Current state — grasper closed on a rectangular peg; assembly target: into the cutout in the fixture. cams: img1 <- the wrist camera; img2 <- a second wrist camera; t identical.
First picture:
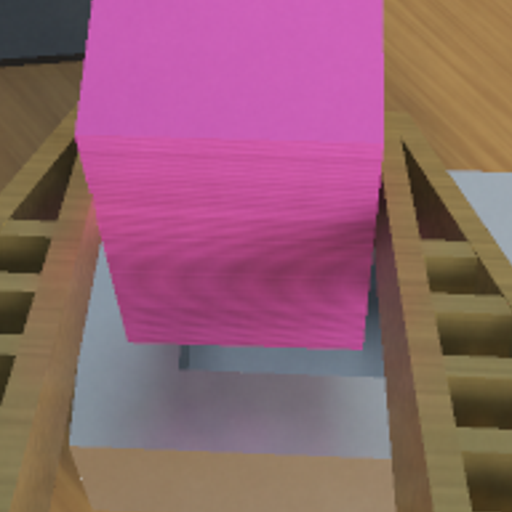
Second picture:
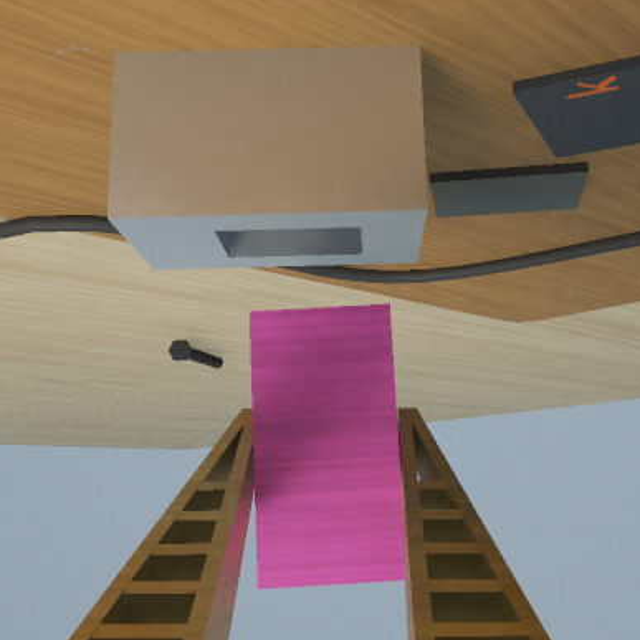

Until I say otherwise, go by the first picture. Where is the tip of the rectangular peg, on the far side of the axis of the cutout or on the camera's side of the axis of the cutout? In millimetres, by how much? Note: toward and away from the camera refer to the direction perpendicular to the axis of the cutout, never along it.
2.4 mm to the camera's side
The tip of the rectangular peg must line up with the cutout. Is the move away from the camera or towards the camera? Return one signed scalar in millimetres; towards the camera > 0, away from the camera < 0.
-2.4
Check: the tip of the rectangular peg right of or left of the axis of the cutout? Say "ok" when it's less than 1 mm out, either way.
Left
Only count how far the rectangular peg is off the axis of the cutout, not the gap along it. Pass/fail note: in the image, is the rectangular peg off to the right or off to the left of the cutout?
Off to the left
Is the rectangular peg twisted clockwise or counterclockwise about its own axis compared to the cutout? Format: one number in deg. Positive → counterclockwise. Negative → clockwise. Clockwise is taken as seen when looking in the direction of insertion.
0.0
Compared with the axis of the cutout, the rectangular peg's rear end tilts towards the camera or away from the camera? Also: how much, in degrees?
2.0° away
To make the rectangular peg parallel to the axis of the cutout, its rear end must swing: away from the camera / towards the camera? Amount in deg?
2.0° towards
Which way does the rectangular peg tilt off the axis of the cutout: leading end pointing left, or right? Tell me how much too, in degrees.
1.7° right
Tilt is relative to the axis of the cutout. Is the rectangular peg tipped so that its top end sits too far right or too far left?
left
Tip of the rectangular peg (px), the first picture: (248,273)
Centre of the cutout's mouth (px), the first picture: (297,297)
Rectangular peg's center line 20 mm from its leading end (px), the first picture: (242,171)
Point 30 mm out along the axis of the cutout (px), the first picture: (308,166)
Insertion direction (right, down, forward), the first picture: [-0.02, 0.56, 0.83]
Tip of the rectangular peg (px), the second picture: (321,315)
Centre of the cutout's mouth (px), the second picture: (291,243)
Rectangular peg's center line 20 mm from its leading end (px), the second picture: (328,449)
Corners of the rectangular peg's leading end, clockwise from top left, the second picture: (249,311), (389,303), (387,318), (259,326)
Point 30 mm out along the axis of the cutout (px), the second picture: (293,436)
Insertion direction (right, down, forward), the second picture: [-0.03, -0.97, 0.25]
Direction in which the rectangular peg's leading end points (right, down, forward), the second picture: [-0.06, -0.98, 0.21]
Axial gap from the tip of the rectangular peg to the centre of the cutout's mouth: 12.2 mm
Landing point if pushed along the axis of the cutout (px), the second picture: (320,238)
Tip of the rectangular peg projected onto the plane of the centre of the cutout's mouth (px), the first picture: (248,319)
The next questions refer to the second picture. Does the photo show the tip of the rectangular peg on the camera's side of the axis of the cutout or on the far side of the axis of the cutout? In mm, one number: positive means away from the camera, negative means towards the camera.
-2.7
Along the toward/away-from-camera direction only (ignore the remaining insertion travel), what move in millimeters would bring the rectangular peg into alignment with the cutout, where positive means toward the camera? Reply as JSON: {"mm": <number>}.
{"mm": -2.7}
